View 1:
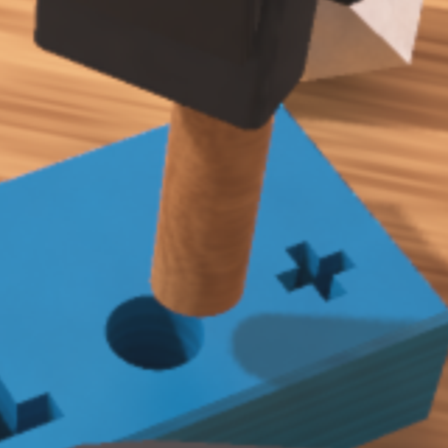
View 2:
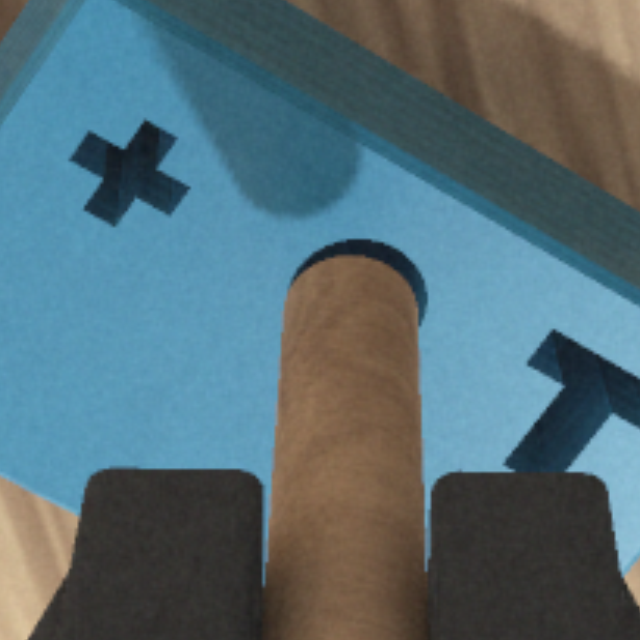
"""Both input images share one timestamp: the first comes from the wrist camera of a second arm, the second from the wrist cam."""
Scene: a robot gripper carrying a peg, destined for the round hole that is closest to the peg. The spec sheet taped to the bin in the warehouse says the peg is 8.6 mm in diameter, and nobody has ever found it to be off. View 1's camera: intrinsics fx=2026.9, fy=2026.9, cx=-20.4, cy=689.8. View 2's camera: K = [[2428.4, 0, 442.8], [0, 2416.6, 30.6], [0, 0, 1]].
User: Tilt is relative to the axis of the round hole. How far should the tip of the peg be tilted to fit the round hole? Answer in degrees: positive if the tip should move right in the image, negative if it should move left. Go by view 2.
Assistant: -3°

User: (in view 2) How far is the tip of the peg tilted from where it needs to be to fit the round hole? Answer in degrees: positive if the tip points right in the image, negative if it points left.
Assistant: +3°

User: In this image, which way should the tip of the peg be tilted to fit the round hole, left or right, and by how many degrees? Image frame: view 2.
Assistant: Left, 3 degrees

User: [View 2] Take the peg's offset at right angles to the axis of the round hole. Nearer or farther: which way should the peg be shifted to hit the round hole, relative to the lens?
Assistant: Farther

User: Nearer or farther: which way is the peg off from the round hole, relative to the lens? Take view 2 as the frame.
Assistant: Nearer
